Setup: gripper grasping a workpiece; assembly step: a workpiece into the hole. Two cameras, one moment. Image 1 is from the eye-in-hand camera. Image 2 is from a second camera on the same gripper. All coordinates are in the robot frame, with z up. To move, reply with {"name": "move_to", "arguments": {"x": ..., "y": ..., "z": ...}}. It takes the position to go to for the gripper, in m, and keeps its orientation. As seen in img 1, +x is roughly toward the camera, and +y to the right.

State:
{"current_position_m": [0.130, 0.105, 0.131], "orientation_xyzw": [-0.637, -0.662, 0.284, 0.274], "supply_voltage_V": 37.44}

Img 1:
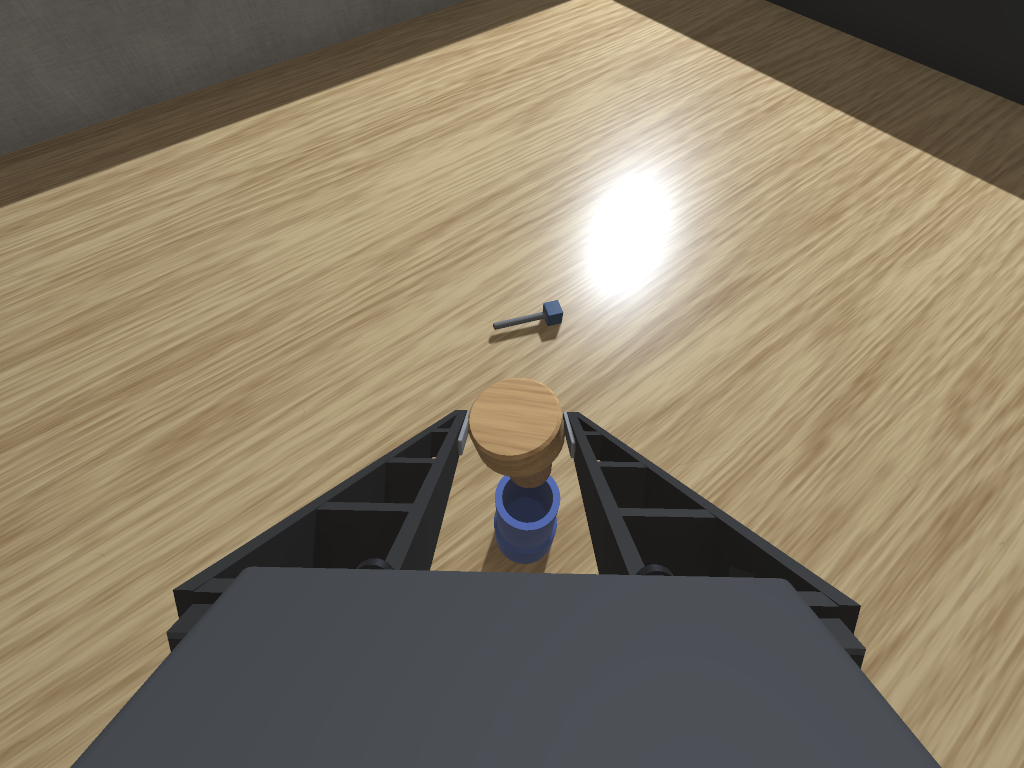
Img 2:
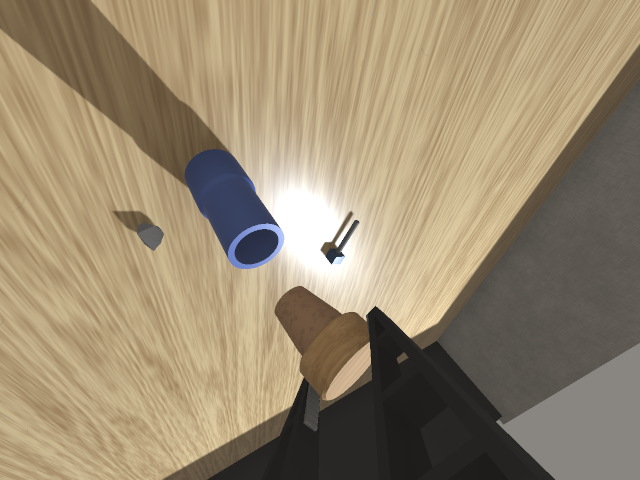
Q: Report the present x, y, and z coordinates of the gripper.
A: [0.130, 0.105, 0.131]
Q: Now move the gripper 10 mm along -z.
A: {"name": "move_to", "arguments": {"x": 0.130, "y": 0.105, "z": 0.121}}
